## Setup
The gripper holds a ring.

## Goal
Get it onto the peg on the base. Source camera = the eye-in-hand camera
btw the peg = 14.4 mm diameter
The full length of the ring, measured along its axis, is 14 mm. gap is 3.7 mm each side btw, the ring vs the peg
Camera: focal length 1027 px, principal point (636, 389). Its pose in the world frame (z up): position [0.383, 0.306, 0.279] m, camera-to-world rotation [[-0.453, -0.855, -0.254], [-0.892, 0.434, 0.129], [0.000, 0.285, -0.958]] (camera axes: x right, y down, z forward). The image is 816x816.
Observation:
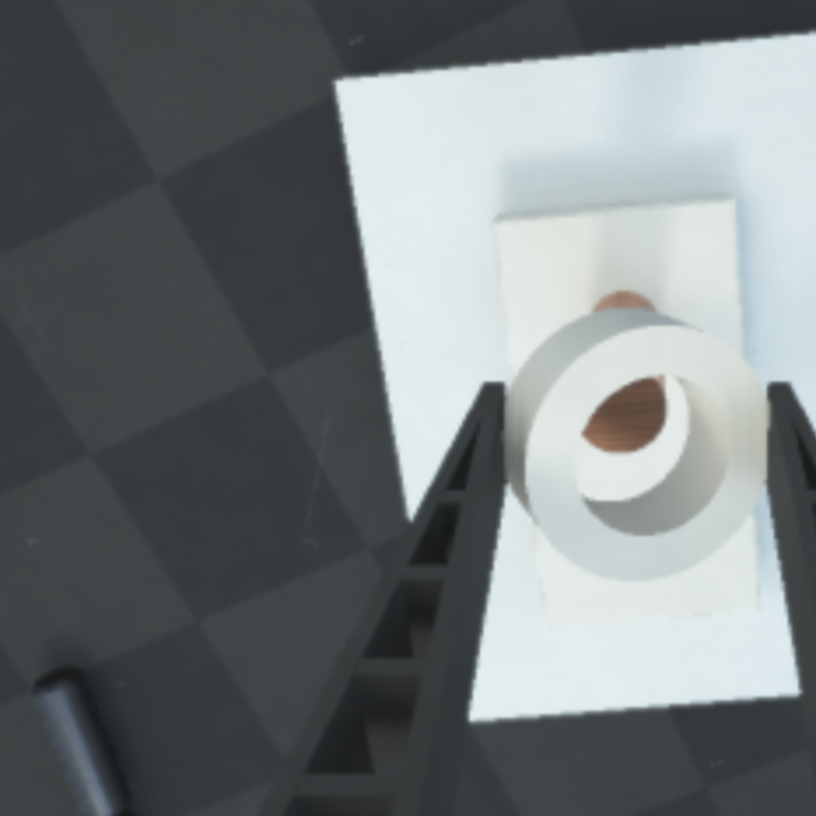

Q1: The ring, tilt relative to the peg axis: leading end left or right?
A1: left

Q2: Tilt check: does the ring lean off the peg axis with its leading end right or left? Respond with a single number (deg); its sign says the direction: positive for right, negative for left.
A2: -21

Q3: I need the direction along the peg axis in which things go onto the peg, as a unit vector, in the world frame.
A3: [0.00, 0.00, -1.00]

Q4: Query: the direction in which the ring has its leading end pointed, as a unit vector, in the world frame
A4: [0.14, 0.34, -0.93]

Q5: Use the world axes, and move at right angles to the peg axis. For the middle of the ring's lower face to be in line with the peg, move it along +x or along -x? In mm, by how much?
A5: -x, 0.3 mm

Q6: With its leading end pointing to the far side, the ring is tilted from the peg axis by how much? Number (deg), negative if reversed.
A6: 3

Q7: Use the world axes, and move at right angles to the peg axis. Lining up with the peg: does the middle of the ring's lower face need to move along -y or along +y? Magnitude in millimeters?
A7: +y, 0.1 mm

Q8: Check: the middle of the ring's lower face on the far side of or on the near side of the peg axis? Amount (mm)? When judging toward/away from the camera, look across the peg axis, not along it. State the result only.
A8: near side, 0.3 mm

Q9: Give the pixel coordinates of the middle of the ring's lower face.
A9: (618, 428)

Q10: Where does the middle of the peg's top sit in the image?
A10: (620, 409)

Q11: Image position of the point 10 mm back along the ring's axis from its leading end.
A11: (644, 449)

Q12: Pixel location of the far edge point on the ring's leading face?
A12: (614, 542)

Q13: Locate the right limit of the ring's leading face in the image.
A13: (728, 422)

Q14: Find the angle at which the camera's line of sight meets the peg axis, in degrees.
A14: 18 deg

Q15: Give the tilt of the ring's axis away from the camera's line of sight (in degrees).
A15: 26 deg

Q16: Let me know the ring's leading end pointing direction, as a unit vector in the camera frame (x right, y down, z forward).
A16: [-0.37, -0.24, 0.90]

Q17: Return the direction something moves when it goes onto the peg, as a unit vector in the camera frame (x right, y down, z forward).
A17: [0.00, -0.29, 0.96]

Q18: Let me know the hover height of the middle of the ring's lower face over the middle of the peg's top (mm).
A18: 9.9 mm
